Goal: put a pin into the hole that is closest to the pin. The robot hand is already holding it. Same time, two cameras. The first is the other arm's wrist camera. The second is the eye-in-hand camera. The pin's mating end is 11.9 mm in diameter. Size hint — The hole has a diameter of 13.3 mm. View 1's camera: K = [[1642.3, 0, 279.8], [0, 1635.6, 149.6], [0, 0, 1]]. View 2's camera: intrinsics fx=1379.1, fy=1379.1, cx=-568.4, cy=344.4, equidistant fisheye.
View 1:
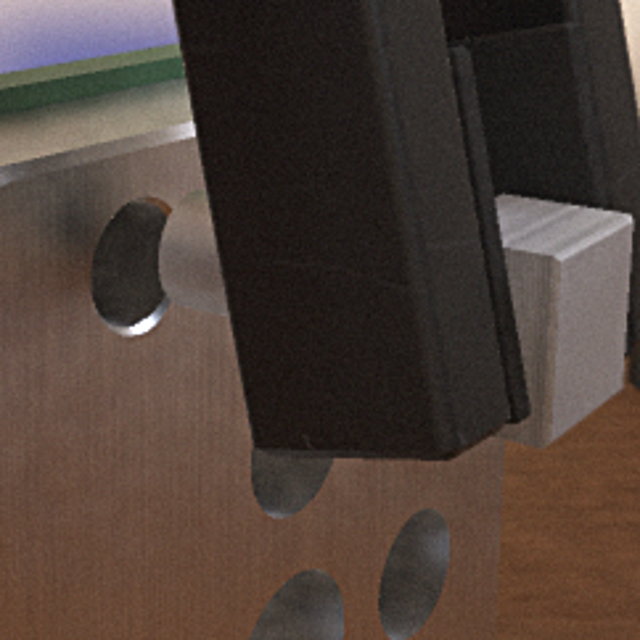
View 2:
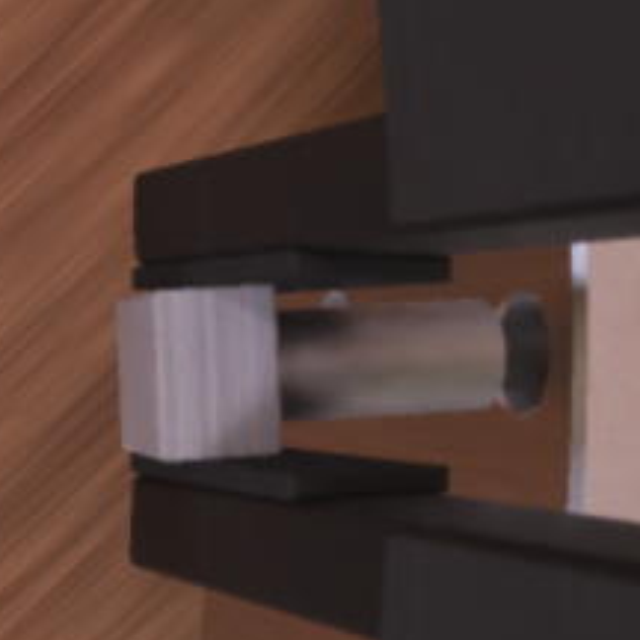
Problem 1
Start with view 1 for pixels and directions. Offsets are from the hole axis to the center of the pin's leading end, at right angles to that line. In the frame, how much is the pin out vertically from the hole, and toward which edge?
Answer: 3.0 mm, toward the top edge
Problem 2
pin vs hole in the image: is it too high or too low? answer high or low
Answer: high
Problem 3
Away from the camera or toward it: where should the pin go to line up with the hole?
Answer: Away from it
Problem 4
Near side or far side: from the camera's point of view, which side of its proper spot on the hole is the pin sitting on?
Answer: Near side
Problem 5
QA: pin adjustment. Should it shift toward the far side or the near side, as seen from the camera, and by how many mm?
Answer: Far side, 1.2 mm
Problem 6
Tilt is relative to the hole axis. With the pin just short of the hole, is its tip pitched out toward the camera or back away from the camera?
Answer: Out toward the camera
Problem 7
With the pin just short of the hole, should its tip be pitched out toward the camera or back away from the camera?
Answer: Back away from the camera
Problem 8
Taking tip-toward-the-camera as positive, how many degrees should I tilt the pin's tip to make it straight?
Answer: -3.0 degrees
